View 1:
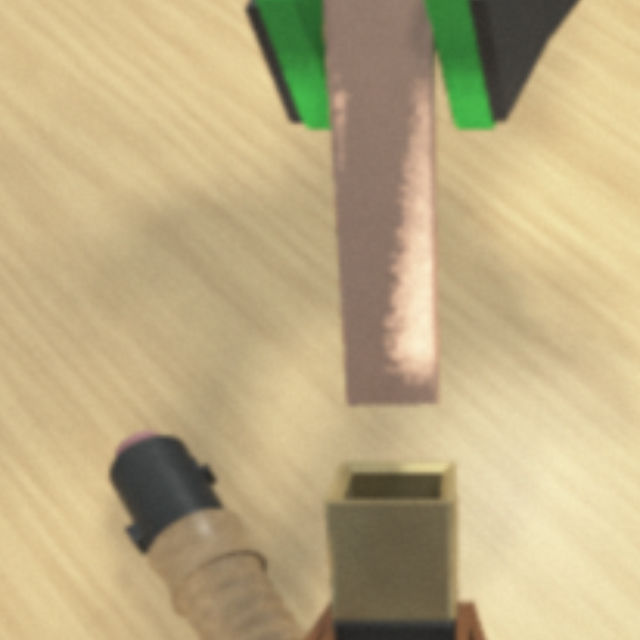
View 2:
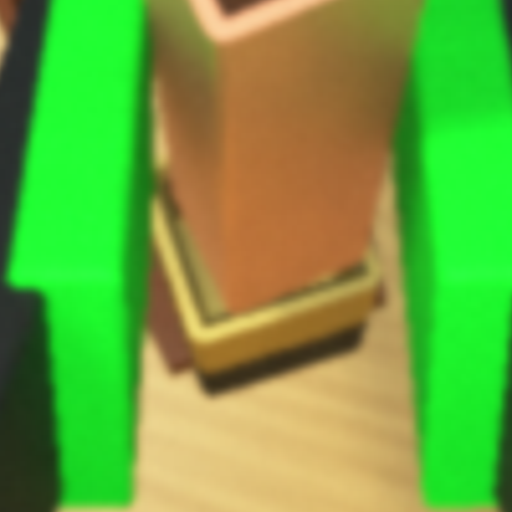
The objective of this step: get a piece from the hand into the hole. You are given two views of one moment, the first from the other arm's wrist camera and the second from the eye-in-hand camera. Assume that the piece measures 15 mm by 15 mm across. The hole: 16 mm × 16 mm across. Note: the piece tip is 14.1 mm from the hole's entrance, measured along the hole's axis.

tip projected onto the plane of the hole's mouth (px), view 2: (268, 252)
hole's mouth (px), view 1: (394, 480)
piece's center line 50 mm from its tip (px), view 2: (272, 68)
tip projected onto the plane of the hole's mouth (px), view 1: (395, 474)
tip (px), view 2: (268, 221)
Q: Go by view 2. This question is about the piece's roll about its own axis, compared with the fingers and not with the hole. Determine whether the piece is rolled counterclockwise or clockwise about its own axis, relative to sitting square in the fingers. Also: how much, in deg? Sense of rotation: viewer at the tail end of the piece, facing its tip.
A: counterclockwise, 24°
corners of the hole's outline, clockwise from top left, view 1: (352, 465), (442, 465), (439, 496), (340, 496)
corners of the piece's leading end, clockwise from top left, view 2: (168, 185), (305, 126), (370, 256), (230, 318)
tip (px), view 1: (392, 393)
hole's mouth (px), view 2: (257, 223)
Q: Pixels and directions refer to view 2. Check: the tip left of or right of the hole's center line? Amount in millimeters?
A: right, 1.1 mm
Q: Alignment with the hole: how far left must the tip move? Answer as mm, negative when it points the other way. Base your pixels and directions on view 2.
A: 1.1
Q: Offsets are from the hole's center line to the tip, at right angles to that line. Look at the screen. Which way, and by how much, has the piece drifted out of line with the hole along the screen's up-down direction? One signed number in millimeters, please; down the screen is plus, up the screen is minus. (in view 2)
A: +3.2 mm
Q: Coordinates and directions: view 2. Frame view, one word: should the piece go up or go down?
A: up
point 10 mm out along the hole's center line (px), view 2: (257, 200)
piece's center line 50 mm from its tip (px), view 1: (380, 53)
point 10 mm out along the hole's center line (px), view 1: (391, 422)
